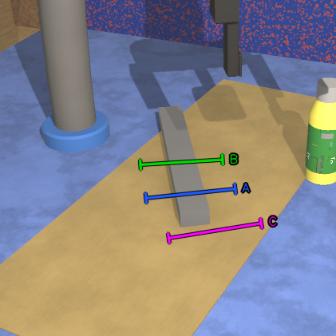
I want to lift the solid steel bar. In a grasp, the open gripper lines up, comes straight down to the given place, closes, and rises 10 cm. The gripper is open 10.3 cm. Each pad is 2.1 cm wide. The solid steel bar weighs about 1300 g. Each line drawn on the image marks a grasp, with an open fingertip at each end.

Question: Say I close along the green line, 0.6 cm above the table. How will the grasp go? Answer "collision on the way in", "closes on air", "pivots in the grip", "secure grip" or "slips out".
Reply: secure grip
